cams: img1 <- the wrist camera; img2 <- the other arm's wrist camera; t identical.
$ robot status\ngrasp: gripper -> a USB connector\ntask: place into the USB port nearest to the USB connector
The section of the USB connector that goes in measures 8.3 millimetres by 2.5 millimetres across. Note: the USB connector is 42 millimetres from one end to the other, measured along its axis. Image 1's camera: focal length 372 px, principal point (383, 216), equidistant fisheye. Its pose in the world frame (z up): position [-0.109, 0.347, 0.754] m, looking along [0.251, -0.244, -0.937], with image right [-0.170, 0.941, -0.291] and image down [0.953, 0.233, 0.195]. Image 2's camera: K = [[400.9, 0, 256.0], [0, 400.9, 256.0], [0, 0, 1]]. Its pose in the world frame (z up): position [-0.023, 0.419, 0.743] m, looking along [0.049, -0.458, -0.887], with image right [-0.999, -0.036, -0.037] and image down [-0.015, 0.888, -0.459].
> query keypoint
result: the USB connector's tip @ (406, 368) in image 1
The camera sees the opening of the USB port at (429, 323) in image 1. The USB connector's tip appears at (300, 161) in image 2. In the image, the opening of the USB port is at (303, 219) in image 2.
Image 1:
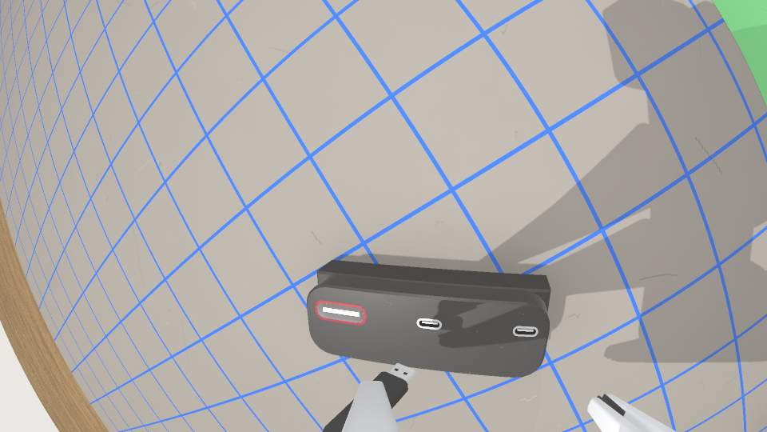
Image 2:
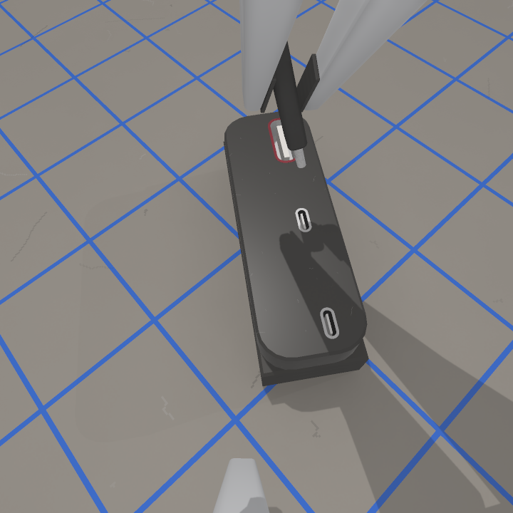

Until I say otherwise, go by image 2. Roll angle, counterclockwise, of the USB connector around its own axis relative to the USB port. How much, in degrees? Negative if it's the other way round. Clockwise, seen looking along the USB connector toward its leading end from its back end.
-1
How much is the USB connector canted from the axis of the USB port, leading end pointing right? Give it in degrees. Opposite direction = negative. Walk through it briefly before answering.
Leading end at (300, 161)
20 mm back along its center line: (286, 97)
If it were straight, that would be at (304, 109)
The difference has a component of 20.1 px left
At about 3.82 px/mm, that's 20.1 / 3.82 = 5.3 mm
Its back end leans asin(5.3 / 20) = 15° that way, so its leading end points right
So: +15
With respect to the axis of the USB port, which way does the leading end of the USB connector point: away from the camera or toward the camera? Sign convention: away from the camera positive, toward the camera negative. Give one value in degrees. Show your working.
If it were straight, the USB connector would be seen about 41° from end-on
It's seen about 58° from end-on
Its back end leans 58 - 41 = 17° away from the camera, so its leading end points toward the camera
So: -17
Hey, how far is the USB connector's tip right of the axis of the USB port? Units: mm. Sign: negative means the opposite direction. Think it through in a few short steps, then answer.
Leading end at (300, 161), USB port at (303, 219)
Gap along the axis ≈ 29.9 mm
Pushed straight in, it lands at (295, 215)
Its miss has a component of 8.4 px left
Scale that way ≈ 2.75 px/mm
Offset = 8.4 / 2.75 = 3.1 mm
So: -3.1
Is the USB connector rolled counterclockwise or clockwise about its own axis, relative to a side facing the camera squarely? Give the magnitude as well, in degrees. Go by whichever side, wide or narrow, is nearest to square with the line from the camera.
counterclockwise, 3°
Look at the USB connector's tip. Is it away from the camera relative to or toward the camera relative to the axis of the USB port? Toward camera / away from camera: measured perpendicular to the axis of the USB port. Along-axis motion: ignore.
away
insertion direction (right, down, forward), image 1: [0.29, -0.19, 0.94]
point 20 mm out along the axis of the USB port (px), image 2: (307, 186)
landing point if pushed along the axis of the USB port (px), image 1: (423, 328)
